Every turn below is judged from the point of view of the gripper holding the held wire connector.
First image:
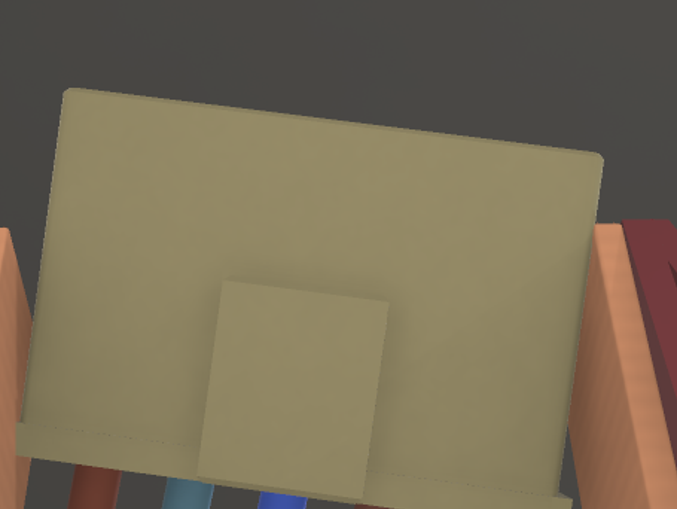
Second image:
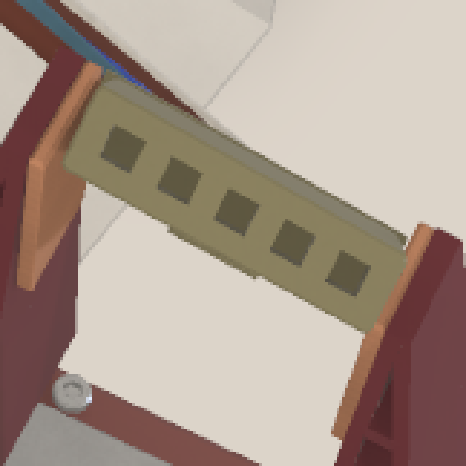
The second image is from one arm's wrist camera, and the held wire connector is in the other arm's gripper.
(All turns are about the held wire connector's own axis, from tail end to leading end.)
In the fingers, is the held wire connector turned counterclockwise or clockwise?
Counterclockwise
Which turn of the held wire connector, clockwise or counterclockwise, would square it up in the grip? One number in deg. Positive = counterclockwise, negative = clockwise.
-4
